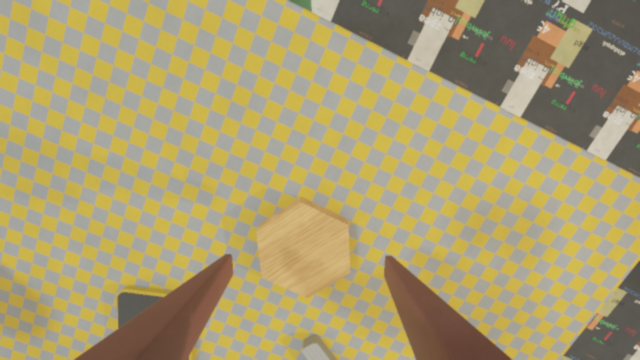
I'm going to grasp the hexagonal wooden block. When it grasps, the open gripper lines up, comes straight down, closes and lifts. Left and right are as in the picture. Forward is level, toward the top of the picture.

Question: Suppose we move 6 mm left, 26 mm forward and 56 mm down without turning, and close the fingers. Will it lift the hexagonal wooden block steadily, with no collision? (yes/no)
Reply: no
